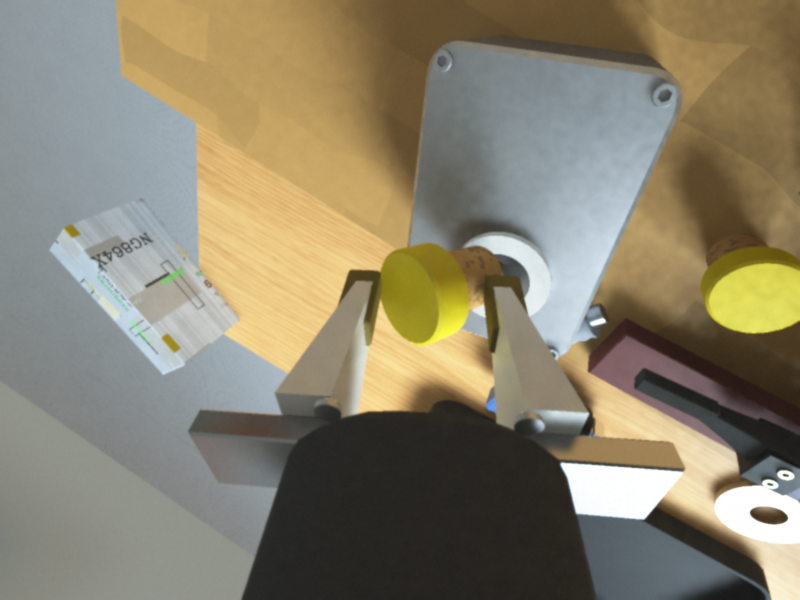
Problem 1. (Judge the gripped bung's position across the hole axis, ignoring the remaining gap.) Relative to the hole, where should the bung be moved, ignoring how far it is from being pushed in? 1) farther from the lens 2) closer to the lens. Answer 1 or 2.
1
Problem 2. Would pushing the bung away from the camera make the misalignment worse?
No
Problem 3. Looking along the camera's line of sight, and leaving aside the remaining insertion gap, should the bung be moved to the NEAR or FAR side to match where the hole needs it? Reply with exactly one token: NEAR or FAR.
FAR
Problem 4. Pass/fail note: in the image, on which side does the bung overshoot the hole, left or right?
Left
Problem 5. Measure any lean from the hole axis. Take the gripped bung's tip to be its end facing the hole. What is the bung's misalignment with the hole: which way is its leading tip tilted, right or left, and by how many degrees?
Right, 29 degrees
